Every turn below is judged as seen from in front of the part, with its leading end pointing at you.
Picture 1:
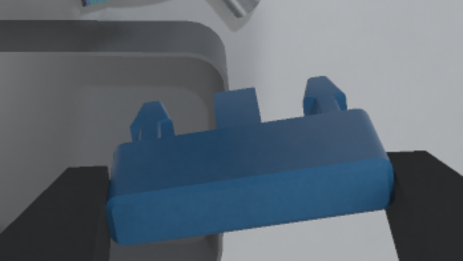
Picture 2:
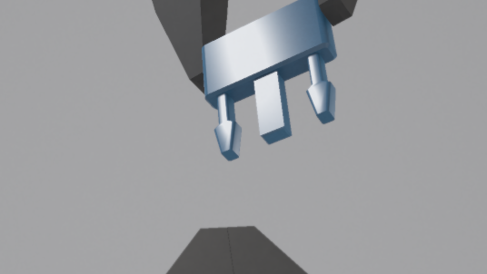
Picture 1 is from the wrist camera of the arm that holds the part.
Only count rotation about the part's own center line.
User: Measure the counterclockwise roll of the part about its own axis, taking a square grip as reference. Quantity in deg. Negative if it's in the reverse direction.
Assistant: -6
